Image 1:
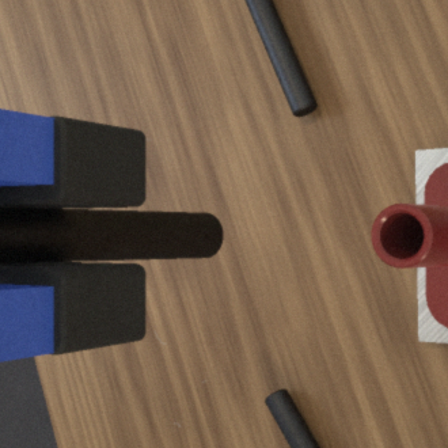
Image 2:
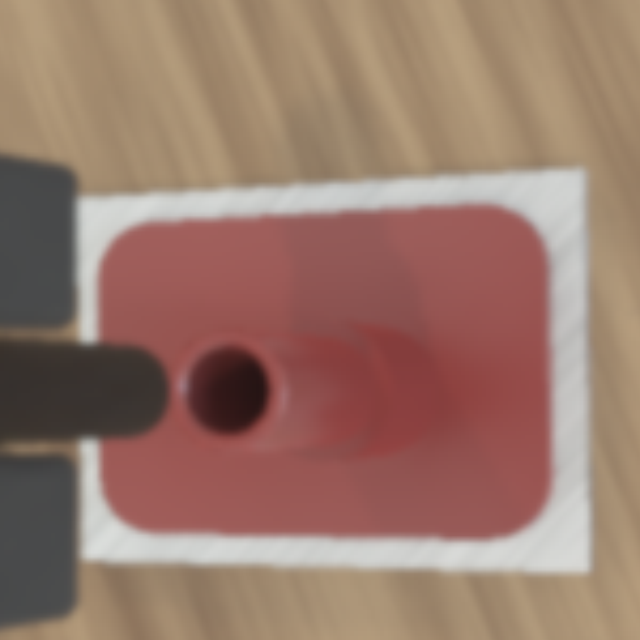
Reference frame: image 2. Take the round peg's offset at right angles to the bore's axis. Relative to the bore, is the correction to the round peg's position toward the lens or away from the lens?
Away from the lens

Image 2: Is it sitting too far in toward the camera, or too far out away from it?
Too far in toward the camera

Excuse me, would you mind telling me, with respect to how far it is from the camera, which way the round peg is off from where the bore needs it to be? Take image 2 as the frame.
Too near the camera

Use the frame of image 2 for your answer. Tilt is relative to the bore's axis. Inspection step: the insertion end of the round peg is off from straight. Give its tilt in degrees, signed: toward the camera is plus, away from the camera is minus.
-2°
